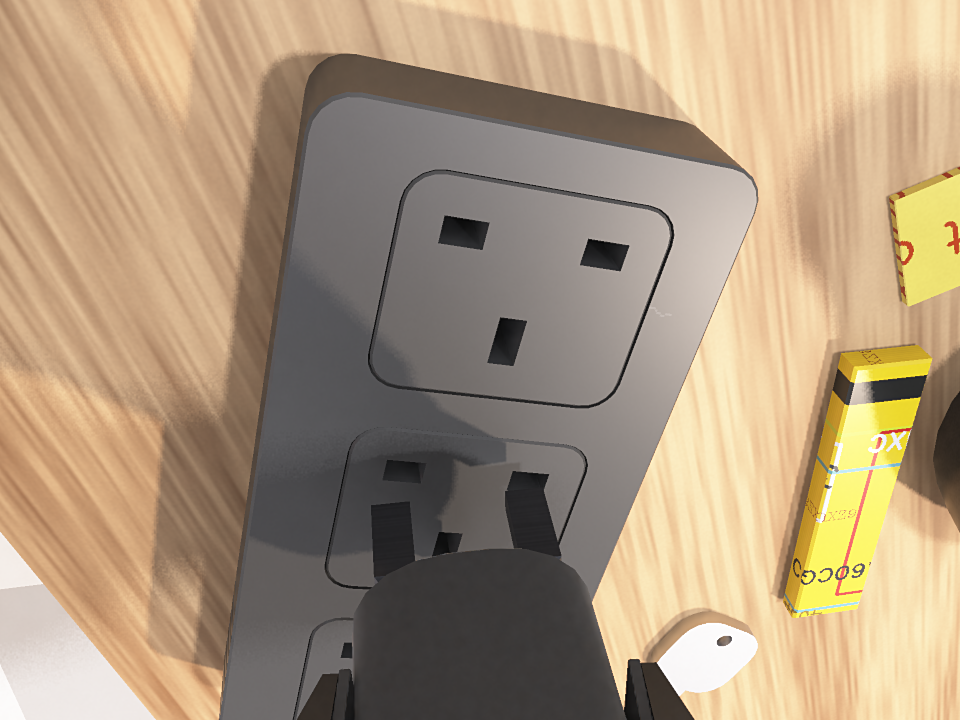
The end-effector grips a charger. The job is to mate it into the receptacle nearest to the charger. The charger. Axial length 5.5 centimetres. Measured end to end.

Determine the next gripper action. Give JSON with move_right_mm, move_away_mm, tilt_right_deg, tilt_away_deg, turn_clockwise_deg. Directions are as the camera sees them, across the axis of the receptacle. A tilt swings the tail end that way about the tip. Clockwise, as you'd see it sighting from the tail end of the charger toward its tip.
{"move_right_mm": 0.1, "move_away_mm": -0.1, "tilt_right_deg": 2, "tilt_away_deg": -1, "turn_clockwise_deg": 15}
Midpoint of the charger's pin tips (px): (459, 543)
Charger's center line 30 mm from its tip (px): (482, 695)
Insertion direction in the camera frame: [-0.16, -0.53, 0.83]
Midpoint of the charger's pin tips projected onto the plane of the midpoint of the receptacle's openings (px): (454, 519)
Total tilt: 2 degrees
